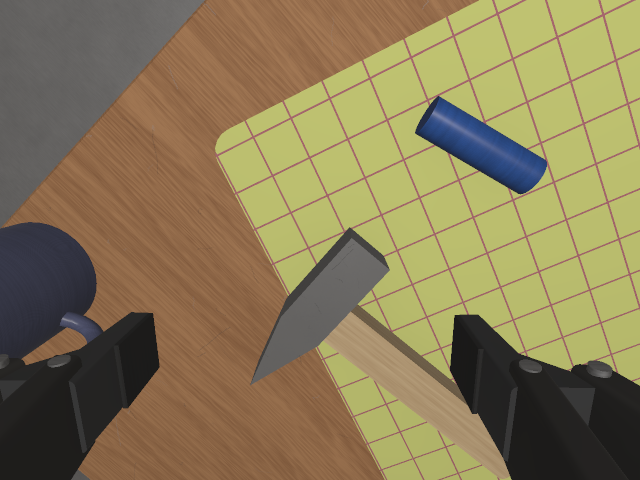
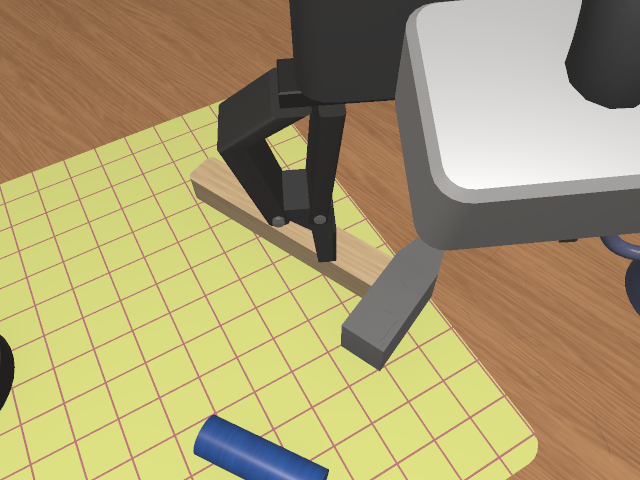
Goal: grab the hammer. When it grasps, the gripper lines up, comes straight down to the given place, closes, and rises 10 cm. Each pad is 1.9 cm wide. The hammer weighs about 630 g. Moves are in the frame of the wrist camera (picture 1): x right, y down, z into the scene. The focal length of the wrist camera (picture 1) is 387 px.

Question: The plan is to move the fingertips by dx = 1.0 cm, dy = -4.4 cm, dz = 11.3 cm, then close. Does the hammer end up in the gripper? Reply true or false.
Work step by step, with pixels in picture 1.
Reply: Open fingertips: [250, 220] and [404, 219]
Their height above the table: 0.8 cm
Way in: clear.
The fingers overlap it by 2.1 cm from their tips.
They only catch its edge, so the first finger pushes it aside.
Answer: false

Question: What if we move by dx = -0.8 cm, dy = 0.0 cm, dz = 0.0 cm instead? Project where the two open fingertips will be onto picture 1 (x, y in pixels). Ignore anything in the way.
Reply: [130, 340] and [424, 342]

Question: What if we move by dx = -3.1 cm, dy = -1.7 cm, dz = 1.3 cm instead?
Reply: [85, 283] and [349, 284]
